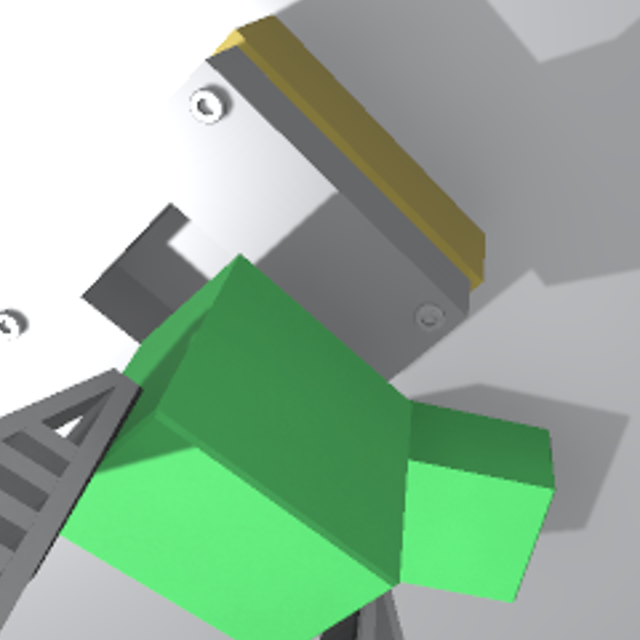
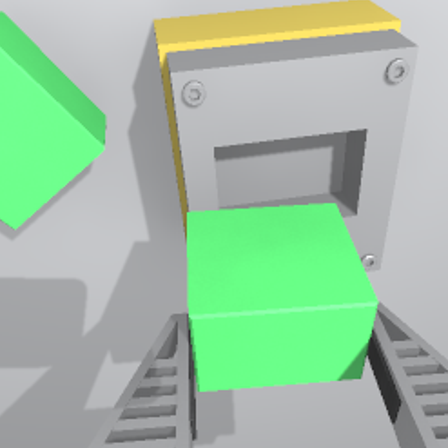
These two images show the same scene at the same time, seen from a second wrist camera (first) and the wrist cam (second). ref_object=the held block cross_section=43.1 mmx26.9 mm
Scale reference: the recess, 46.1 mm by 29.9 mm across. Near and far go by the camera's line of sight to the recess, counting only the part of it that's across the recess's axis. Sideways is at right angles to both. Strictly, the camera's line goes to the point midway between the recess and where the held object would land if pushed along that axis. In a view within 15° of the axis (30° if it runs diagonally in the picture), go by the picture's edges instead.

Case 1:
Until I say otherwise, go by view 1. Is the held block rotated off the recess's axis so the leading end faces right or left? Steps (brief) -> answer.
Leading end at (282, 370)
30 mm back along its center line: (246, 481)
If it were straight, that would be at (233, 472)
The difference has a component of 15.2 px right
At about 6.55 px/mm, that's 15.2 / 6.55 = 2.3 mm
Its tail end leans asin(2.3 / 30) = 4° that way, so its leading end points left
=> left

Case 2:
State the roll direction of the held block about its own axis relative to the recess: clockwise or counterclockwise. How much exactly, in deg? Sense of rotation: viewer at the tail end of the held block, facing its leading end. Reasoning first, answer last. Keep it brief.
Across its leading end, its midline runs from (194, 299) to (360, 434)
Matched to the recess, that would run from (191, 301) to (363, 432)
So it's rolled about 2° clockwise
=> clockwise, 2°

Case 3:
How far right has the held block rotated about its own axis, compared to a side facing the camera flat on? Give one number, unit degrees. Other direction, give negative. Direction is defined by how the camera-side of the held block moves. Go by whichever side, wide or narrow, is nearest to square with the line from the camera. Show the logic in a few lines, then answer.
Across its leading end, its midline runs from (194, 299) to (360, 434)
Square to the camera, that would run from (170, 337) to (387, 401)
So it's rolled about 27° right
=> 27
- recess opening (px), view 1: (216, 328)
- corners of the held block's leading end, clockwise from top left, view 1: (149, 339), (241, 256), (407, 400), (316, 466)
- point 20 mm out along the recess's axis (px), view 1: (180, 380)
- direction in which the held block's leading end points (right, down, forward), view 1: [-0.04, -0.51, 0.86]
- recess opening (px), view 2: (290, 184)
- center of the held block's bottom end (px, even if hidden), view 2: (260, 244)
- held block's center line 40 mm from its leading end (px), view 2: (279, 337)
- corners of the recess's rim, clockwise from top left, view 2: (213, 147), (367, 128), (356, 215), (221, 234)
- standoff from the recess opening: 13.7 mm
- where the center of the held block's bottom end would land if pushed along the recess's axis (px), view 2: (252, 220)
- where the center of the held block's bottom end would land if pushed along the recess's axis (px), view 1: (299, 336)
